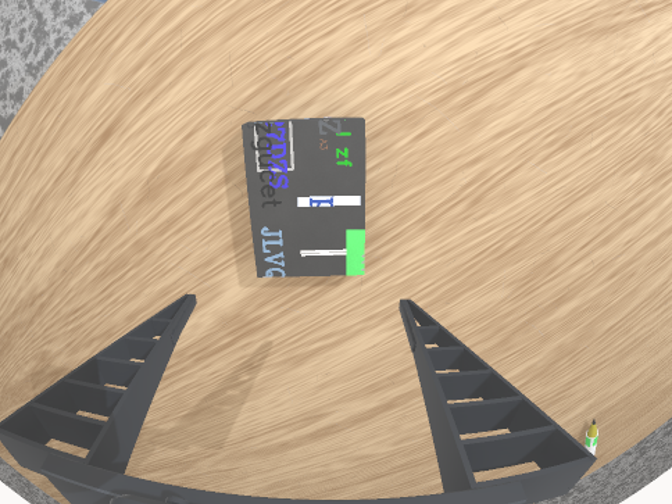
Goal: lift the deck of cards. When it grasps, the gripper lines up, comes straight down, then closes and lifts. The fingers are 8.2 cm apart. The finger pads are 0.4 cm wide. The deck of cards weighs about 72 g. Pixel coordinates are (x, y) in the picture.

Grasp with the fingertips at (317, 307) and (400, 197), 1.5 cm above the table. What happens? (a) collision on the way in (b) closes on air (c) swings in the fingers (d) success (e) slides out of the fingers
e
